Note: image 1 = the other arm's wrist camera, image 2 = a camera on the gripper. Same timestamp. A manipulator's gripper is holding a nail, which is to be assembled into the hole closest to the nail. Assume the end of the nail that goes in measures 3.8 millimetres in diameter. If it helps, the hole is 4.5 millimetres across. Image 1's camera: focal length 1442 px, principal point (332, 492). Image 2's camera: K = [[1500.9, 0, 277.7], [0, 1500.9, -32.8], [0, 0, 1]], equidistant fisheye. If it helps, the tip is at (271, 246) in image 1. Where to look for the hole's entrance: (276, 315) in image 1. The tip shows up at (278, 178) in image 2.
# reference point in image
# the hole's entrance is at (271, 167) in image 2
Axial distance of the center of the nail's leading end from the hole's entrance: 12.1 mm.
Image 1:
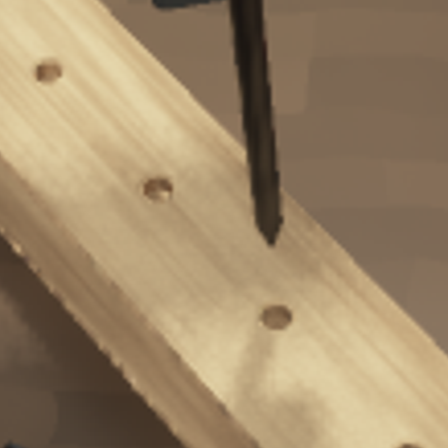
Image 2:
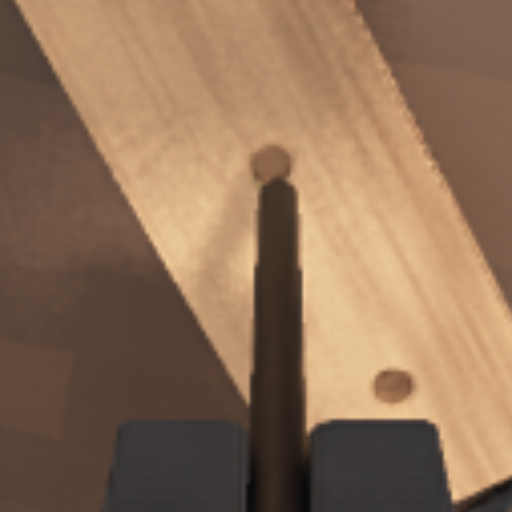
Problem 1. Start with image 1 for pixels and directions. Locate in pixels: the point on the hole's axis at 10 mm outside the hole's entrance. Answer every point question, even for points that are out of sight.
(275, 274)
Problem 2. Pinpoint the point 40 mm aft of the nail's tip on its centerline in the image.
(248, 35)
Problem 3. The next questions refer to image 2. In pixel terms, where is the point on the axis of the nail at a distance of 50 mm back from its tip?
(278, 440)
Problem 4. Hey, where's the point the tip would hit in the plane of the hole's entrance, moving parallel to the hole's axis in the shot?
(273, 138)
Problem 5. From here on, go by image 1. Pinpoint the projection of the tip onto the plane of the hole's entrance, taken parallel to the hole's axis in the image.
(273, 296)
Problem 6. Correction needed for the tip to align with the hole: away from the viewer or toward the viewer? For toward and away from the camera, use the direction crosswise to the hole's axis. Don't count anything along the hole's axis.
toward
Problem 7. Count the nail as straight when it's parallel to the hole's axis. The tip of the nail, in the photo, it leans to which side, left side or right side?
right
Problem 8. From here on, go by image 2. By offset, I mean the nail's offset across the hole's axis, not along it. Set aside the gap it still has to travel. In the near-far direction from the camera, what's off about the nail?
It's too near the camera.
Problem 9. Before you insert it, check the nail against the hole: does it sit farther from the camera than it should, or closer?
Closer
